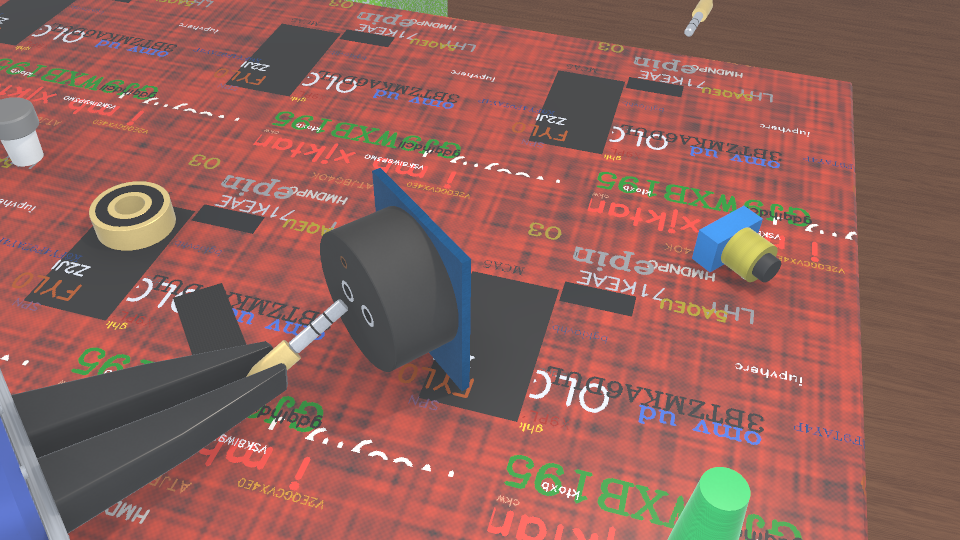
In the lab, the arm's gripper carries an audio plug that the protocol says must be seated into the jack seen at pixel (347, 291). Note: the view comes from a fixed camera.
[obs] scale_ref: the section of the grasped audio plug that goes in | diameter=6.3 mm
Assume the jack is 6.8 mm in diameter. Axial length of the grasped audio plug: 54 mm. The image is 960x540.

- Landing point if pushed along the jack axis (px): (348, 301)
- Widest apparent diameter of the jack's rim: 16 px
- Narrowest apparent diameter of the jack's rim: 4 px
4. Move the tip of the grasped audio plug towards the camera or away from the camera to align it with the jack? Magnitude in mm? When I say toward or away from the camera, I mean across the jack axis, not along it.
Towards, 6.3 mm
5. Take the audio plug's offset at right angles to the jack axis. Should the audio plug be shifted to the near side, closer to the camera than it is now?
Yes
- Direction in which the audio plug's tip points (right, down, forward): [0.74, -0.66, 0.09]
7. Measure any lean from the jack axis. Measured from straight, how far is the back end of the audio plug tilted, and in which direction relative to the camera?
18.8°, away from the camera
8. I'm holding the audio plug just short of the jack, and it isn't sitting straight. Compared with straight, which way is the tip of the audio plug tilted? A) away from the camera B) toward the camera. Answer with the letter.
B
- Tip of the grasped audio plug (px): (344, 303)
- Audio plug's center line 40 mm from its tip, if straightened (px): (260, 342)
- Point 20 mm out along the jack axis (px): (305, 310)
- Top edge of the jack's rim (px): (344, 284)
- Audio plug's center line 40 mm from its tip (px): (274, 364)
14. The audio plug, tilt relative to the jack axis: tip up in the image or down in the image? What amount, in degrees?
Up, 16.8°
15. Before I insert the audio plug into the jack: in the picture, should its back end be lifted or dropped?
Lifted
